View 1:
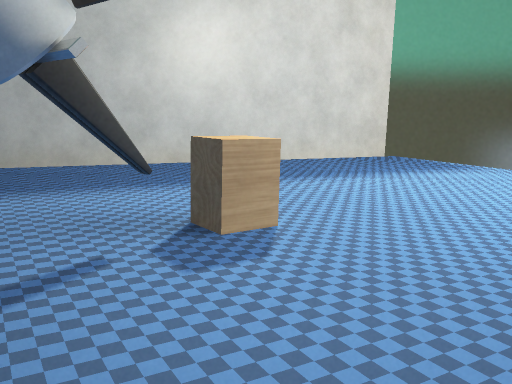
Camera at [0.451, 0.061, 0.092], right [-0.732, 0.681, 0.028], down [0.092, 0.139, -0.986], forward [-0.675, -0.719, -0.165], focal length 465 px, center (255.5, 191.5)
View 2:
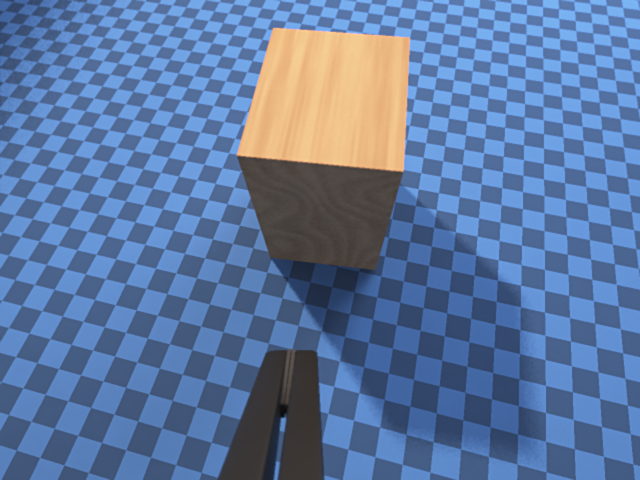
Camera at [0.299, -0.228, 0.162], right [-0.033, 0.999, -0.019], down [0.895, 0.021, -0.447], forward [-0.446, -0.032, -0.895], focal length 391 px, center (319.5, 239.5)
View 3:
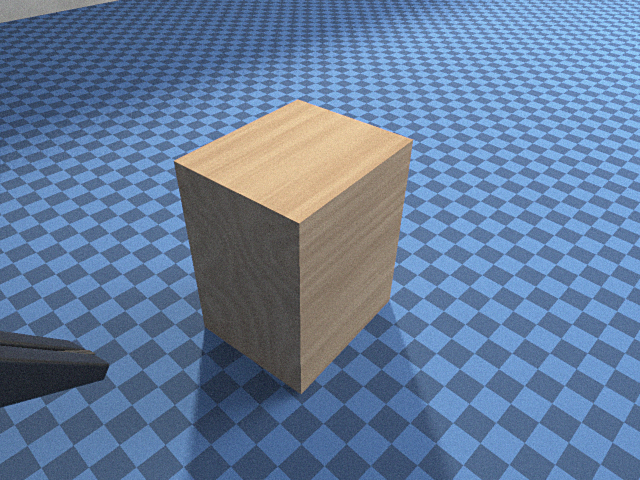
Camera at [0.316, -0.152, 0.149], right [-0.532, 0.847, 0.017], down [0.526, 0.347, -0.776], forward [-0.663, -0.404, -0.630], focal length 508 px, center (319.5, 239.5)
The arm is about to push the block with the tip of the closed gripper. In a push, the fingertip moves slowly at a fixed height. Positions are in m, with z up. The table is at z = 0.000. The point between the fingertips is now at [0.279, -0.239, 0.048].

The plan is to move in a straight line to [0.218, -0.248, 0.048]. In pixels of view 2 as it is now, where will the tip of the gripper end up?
[277, 179]

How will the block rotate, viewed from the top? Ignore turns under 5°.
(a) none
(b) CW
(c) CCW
b

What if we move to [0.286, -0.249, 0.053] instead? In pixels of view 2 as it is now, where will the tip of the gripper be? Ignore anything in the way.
[252, 377]

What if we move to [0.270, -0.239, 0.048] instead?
[293, 324]

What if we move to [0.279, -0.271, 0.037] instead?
[192, 358]

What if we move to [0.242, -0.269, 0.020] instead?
[227, 270]

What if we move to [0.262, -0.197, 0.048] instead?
[433, 301]

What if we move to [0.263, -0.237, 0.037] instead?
[304, 310]

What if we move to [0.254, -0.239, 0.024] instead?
[301, 297]

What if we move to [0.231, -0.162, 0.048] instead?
[531, 214]
